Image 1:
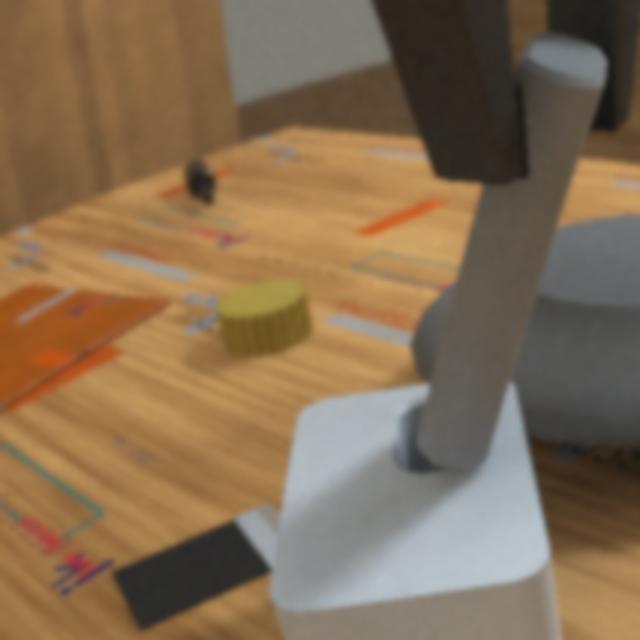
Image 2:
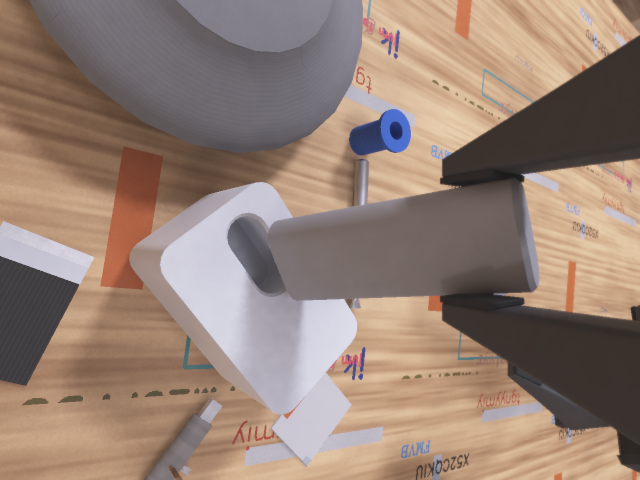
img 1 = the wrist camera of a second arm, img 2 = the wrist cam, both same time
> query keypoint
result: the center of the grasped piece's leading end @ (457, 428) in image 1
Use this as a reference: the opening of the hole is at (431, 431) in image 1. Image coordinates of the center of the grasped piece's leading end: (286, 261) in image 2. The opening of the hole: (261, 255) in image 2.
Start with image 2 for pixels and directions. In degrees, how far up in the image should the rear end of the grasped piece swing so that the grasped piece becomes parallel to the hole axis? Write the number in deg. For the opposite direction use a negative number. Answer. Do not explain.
-8.1

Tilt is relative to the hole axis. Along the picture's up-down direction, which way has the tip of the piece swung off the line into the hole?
Downward

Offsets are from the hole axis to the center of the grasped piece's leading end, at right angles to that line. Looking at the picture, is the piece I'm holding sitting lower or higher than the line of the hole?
lower

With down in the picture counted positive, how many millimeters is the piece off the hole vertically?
1.2 mm

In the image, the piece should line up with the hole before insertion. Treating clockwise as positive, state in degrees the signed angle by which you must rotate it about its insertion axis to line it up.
-10.4°

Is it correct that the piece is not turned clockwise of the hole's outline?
No

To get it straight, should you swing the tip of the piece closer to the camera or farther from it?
farther

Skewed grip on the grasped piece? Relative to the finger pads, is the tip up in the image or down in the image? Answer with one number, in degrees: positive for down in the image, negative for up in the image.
+6.4

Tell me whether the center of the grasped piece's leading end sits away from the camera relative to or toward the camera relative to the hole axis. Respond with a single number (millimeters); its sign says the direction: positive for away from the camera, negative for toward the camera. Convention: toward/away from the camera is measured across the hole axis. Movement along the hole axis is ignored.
+7.8

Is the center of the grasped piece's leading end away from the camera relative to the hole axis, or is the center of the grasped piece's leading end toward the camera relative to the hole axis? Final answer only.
Away

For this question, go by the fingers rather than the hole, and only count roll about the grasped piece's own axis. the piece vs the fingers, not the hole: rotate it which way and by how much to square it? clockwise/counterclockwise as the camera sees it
clockwise, 25.3°

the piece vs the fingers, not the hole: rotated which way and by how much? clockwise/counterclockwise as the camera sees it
counterclockwise, 25.3°
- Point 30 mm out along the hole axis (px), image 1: (408, 284)
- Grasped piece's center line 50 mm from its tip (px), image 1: (527, 178)
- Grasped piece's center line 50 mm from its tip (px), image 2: (437, 245)
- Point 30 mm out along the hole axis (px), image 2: (314, 259)
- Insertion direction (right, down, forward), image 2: [-0.58, 0.00, 0.81]
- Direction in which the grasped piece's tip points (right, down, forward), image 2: [-0.82, 0.11, 0.56]
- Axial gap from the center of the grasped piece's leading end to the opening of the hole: 3.2 mm
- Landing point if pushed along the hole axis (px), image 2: (281, 260)
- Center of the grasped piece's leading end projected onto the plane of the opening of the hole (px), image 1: (459, 443)
